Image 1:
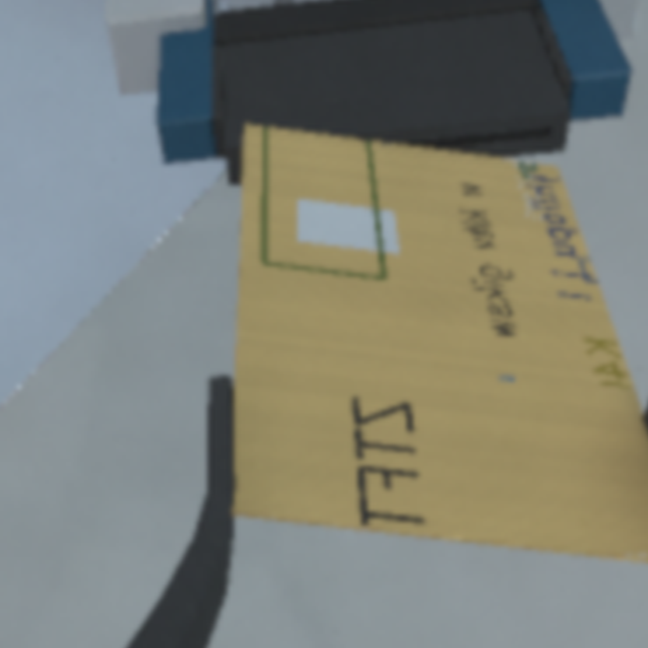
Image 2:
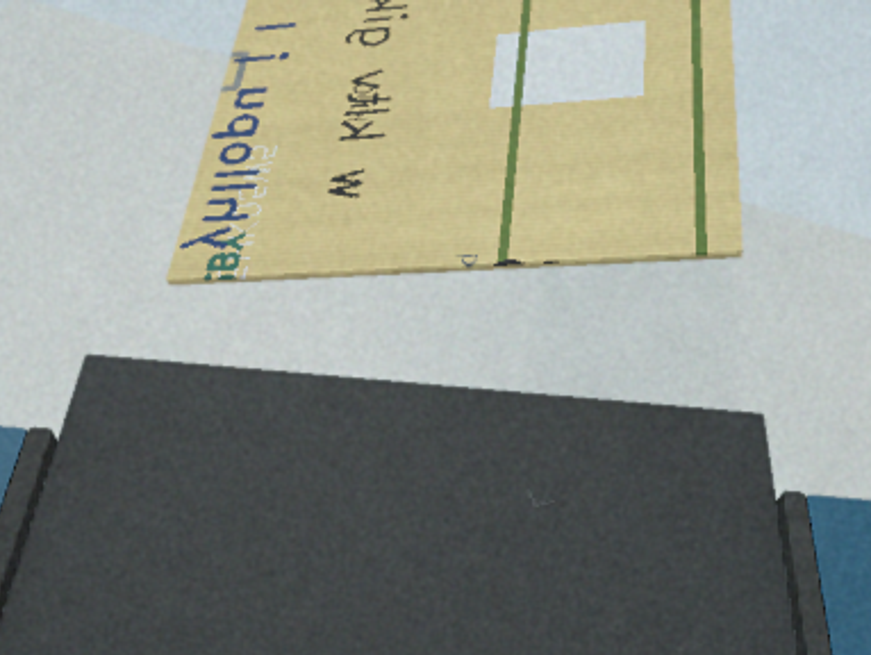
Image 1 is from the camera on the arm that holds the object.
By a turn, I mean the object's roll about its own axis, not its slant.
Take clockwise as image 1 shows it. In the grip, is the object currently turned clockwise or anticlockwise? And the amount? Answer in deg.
clockwise, 7°
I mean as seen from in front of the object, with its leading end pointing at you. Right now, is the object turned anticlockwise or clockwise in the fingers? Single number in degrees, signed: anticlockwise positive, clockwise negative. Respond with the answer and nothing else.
7
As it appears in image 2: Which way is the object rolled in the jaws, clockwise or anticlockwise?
anticlockwise
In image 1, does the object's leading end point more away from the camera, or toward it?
away
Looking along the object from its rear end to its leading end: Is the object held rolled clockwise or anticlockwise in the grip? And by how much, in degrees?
clockwise, 7°
